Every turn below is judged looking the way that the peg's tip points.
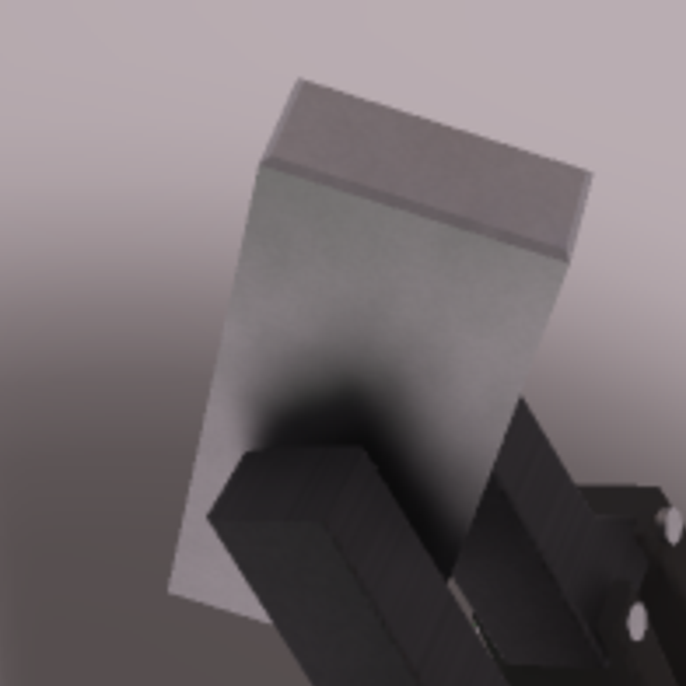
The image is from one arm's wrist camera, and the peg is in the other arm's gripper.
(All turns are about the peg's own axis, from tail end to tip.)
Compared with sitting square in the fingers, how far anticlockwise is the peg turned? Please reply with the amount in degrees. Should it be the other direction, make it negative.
-8.4
